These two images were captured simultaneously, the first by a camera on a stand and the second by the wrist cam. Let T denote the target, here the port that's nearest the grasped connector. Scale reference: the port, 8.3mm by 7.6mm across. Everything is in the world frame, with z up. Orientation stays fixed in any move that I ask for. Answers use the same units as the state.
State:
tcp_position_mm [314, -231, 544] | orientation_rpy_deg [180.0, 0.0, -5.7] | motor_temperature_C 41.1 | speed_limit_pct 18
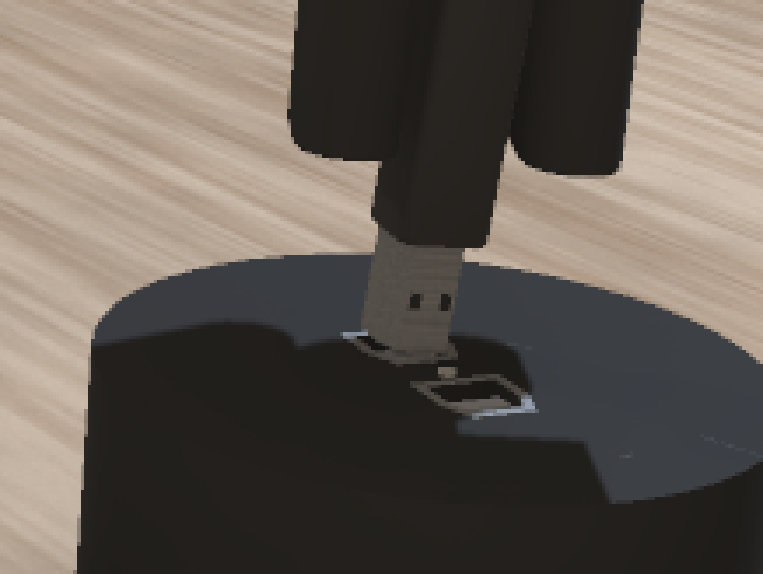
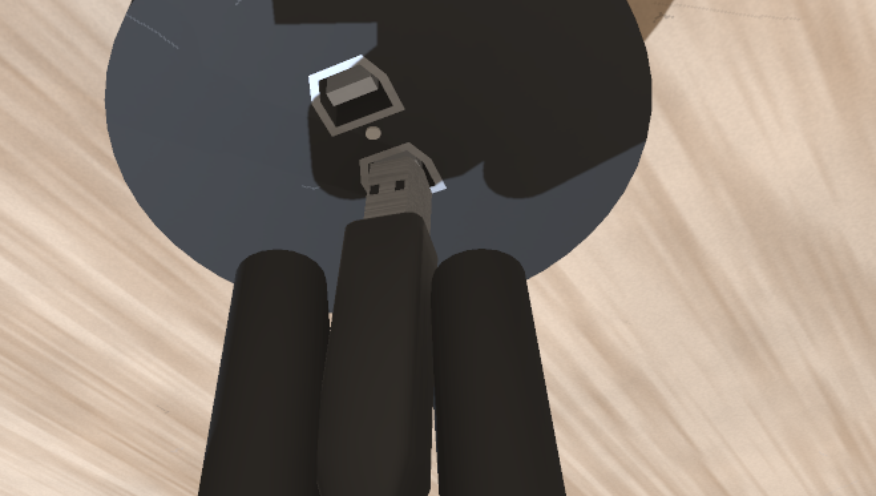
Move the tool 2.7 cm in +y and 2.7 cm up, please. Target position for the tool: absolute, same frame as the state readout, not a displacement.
[314, -204, 571]

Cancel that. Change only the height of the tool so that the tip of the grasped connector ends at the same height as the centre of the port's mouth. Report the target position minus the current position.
[0, 0, 0]
